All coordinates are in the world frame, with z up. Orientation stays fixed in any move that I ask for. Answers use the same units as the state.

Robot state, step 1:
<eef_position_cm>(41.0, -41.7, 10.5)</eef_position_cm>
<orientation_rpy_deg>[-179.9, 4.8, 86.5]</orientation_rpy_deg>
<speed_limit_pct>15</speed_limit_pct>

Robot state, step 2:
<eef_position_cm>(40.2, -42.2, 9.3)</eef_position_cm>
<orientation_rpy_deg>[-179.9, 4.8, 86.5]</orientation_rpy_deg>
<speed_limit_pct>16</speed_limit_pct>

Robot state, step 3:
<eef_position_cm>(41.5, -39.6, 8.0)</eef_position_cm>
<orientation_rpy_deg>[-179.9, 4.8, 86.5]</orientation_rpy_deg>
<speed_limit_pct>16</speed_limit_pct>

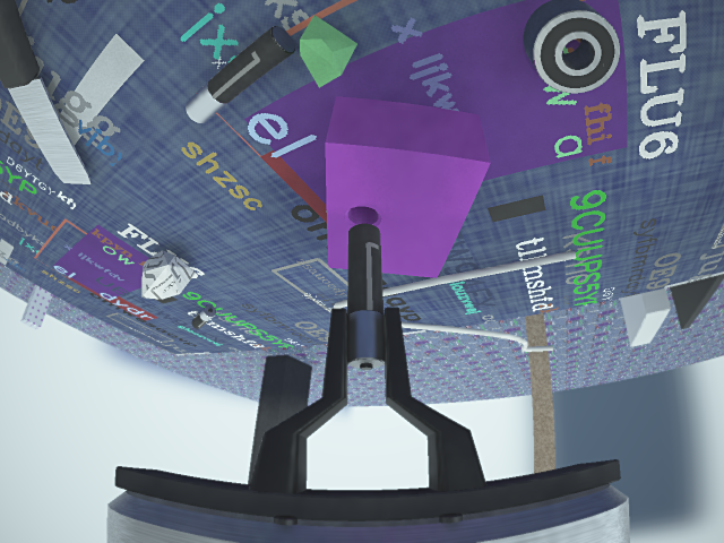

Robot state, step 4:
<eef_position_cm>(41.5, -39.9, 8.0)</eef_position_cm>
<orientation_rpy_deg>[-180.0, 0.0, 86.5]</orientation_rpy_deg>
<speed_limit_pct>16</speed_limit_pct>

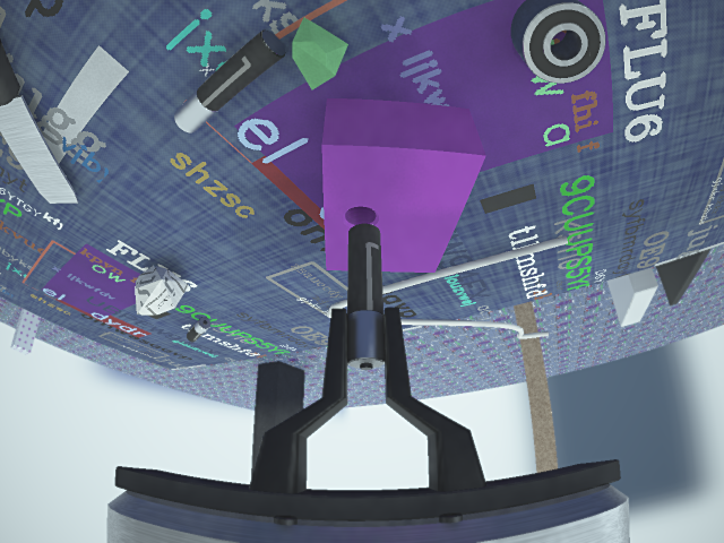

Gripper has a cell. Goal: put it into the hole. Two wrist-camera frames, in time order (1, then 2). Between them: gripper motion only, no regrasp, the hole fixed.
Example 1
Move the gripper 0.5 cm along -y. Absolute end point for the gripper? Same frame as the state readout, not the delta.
(41.5, -40.4, 8.0)
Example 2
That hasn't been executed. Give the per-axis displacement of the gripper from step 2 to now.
(1.3, 2.3, -1.3)
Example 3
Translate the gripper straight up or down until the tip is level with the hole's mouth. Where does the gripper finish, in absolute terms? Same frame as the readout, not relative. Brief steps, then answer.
Now at (41.5, -39.9, 8.0)
Move by (0.0, 0.0, -1.0)
x: 41.5 + 0.0 = 41.5
y: -39.9 + 0.0 = -39.9
z: 8.0 - 1.0 = 7.0
Answer: (41.5, -39.9, 7.0)
